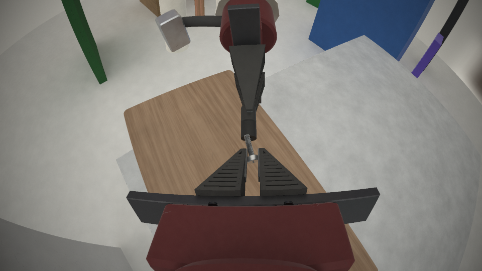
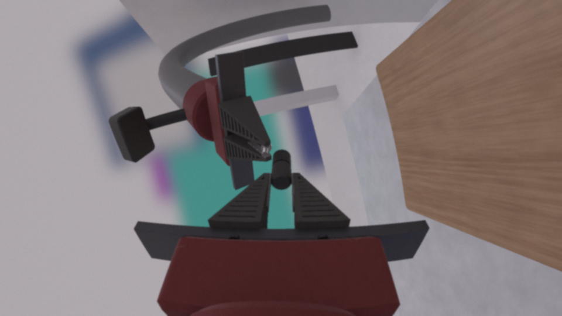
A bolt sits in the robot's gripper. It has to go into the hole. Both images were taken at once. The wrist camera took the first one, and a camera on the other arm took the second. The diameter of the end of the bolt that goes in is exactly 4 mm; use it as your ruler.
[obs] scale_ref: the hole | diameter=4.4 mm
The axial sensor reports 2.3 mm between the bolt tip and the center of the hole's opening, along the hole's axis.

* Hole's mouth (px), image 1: [248, 138]
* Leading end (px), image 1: [246, 135]
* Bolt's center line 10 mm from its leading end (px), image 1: [250, 148]
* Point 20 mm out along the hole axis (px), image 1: [248, 164]
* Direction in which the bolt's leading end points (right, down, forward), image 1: [-0.22, -0.89, 0.41]
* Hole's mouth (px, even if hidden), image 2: [281, 157]
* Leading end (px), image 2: [264, 154]
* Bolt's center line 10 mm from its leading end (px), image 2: [265, 149]
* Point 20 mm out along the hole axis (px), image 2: [282, 142]
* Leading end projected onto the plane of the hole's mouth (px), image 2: [264, 156]
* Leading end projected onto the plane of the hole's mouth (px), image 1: [246, 132]
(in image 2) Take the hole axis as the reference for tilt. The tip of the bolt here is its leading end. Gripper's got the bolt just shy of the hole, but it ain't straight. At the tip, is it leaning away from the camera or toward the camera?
Toward
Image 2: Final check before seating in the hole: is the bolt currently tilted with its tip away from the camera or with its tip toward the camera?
It is tilted with its tip 13° toward the camera.
